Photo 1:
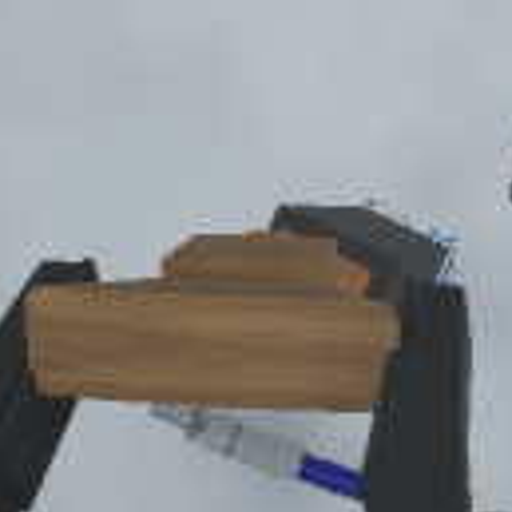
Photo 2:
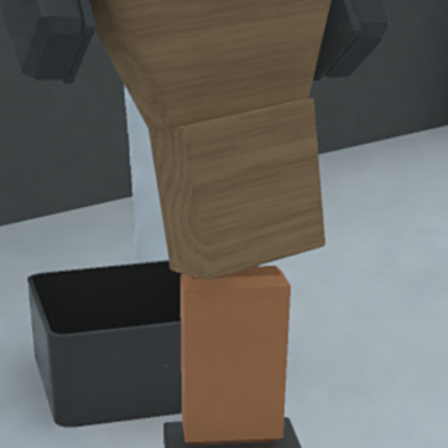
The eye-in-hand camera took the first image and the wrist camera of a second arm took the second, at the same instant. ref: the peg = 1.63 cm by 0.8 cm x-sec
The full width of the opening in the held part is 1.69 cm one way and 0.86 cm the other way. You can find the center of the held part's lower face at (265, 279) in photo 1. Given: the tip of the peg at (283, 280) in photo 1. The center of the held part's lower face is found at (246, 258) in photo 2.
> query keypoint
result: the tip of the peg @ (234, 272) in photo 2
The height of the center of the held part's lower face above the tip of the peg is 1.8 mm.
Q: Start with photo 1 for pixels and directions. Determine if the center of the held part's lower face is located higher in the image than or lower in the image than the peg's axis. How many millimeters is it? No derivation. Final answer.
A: 0.0 mm
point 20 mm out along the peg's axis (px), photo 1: (249, 287)
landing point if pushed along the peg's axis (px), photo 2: (246, 270)
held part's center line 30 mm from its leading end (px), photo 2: (221, 48)
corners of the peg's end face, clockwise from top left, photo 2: (189, 269), (275, 265), (281, 275), (192, 279)
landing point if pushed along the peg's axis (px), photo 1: (268, 279)

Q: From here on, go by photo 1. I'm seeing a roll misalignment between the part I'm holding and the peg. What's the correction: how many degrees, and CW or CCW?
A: 24° CW

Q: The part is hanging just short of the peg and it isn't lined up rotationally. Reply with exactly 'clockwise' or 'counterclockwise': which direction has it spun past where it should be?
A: counterclockwise

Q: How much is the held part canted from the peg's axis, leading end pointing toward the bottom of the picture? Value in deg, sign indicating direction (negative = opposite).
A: -7

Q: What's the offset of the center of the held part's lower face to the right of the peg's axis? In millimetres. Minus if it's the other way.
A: -2.2

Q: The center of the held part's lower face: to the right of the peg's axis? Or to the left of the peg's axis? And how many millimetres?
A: left, 2.2 mm
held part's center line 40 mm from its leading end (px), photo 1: (216, 340)
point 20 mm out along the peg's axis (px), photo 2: (237, 136)
